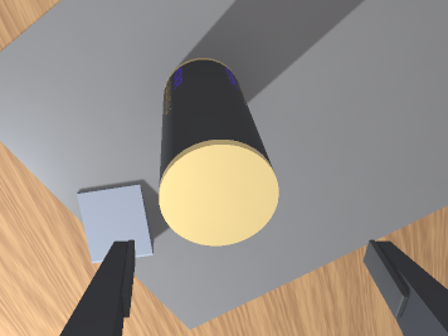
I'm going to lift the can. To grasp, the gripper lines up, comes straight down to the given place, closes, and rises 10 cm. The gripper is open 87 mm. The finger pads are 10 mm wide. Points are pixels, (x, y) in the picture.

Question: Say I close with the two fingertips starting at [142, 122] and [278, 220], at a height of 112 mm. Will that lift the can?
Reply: Yes
